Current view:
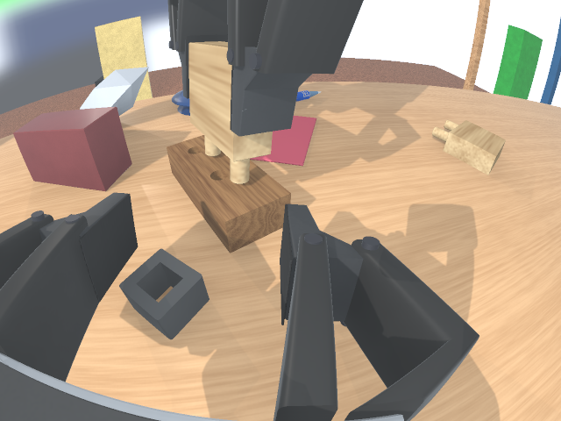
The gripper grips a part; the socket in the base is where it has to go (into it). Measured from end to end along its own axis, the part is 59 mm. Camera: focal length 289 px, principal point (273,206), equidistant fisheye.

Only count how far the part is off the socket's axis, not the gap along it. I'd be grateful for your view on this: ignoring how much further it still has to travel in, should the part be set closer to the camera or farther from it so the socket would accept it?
farther
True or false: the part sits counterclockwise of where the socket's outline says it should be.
False.
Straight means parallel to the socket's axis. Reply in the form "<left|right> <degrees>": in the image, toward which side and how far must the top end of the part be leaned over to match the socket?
left 5
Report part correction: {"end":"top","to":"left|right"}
{"end":"top","to":"left"}
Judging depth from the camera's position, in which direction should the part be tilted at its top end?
Toward the camera's position
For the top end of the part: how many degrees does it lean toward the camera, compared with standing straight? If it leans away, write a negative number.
-4°
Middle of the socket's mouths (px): (206,161)
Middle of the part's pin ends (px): (225,165)
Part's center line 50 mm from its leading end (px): (226,63)
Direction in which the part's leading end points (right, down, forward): [-0.08, 0.82, 0.57]
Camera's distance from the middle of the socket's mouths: 15.5 cm
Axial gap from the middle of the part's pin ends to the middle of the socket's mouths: 2 mm
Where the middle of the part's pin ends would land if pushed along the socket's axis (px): (225,169)
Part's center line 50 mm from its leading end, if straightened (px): (215,65)
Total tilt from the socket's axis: 6°
